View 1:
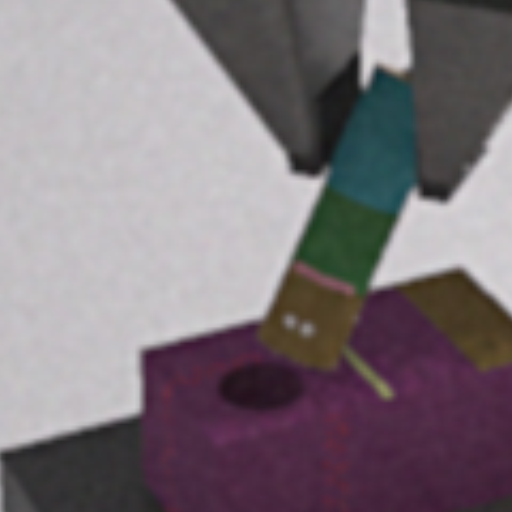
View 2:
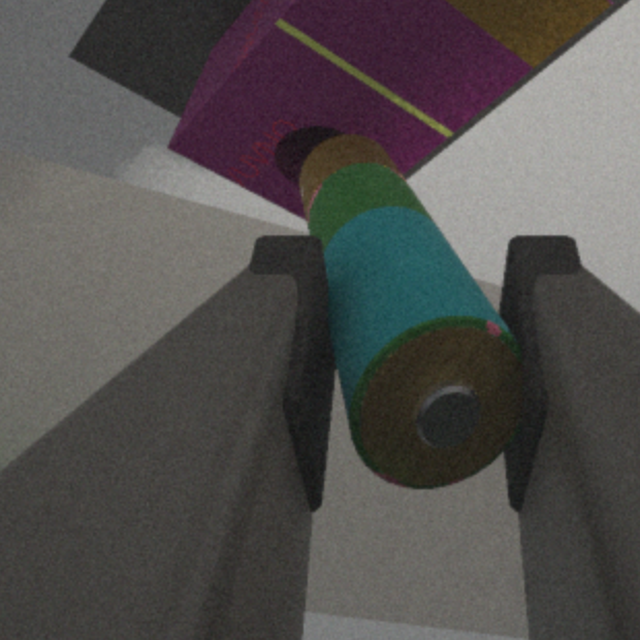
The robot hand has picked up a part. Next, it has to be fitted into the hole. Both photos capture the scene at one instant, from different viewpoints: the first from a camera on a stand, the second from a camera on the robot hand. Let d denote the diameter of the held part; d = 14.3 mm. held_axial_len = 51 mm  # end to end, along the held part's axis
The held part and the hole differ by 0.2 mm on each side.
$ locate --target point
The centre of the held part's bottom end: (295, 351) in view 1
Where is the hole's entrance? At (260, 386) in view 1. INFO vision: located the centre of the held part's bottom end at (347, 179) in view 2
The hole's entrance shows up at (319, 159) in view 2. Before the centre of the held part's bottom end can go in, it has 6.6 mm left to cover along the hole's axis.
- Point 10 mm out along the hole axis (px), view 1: (260, 336)
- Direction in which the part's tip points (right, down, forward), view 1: [-0.39, 0.91, 0.18]
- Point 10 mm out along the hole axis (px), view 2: (311, 208)
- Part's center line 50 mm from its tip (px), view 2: (445, 407)
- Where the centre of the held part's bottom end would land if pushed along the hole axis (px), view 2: (350, 148)
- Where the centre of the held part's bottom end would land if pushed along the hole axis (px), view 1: (295, 384)

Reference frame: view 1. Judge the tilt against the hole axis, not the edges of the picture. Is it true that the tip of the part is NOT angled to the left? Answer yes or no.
no

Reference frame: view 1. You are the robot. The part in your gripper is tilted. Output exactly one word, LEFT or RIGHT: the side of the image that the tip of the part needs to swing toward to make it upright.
RIGHT

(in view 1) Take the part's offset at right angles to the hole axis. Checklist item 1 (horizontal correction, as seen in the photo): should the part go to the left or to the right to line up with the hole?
Left

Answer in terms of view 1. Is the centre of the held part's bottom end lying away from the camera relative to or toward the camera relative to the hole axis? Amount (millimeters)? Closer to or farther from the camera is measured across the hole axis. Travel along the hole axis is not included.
0 mm

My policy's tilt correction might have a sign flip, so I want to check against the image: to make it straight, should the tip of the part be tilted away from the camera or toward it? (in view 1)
The tip should be tilted away from the camera.

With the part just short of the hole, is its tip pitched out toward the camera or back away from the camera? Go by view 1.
Out toward the camera

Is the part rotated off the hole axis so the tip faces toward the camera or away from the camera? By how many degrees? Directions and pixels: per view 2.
Away, 29 degrees

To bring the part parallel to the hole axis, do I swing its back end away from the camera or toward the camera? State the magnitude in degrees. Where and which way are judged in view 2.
Away, 29 degrees
